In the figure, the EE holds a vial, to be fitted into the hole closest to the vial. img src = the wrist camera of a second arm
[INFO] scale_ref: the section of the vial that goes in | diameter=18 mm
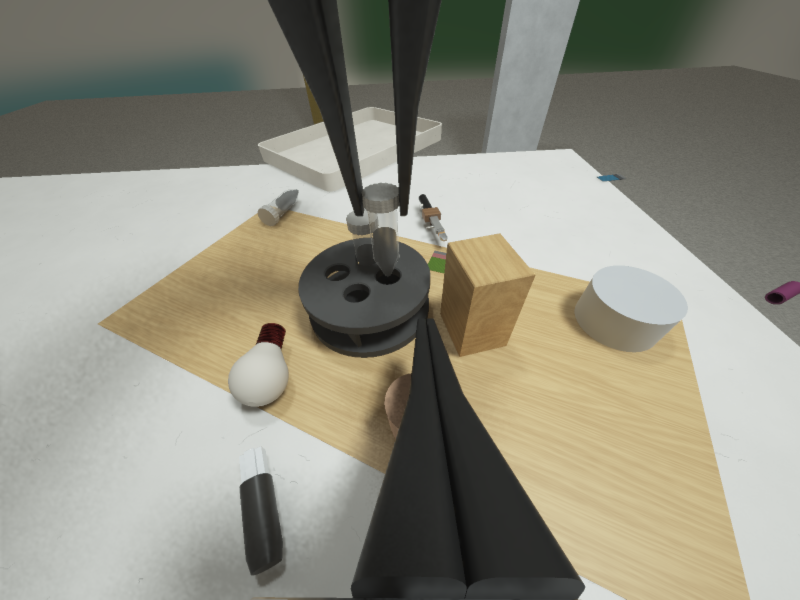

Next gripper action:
It's lined up and straight, so push it straight in.
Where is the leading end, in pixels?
(387, 274)
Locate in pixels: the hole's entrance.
(388, 275)
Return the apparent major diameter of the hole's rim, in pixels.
25
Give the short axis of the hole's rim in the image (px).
17
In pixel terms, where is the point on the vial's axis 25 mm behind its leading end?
(385, 246)
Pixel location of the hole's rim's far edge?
(387, 266)
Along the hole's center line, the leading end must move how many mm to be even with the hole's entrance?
0.8 mm
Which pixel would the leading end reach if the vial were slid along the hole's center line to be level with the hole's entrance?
(388, 275)
